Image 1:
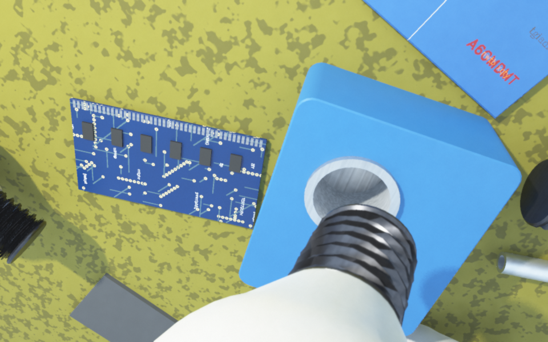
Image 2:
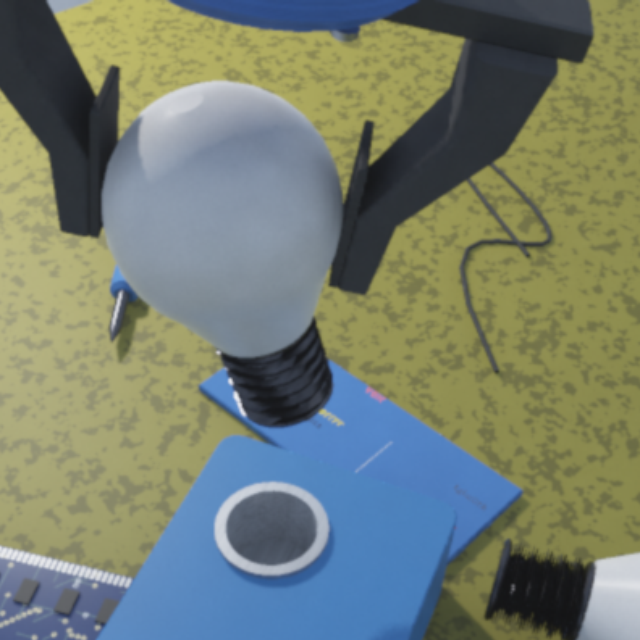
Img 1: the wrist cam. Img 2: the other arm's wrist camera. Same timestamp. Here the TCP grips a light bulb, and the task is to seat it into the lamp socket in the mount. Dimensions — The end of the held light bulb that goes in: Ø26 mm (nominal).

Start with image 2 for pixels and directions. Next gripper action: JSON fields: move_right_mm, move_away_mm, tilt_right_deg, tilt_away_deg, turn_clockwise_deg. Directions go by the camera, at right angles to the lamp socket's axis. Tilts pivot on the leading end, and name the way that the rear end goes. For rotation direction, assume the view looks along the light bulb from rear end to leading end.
{"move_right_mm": -5.0, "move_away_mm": -13.3, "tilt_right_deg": 14, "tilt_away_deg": -3, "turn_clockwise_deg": 0}
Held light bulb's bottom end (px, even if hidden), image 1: [365, 245]
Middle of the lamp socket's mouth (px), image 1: [351, 200]
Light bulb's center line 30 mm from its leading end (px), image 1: [329, 334]
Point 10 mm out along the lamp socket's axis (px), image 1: [350, 217]
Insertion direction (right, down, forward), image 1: [0.17, -0.49, 0.85]
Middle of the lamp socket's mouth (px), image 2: [271, 526]
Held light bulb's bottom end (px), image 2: [287, 394]
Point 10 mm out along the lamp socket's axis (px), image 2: [270, 506]
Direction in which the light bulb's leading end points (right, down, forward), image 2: [0.25, 0.62, 0.74]
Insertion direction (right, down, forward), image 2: [0.01, 0.61, 0.79]
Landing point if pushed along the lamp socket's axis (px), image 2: [288, 489]
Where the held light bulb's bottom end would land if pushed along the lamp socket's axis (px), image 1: [364, 166]
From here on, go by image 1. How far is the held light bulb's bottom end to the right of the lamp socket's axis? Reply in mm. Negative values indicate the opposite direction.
4
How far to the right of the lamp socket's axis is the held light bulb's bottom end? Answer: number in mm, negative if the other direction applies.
4
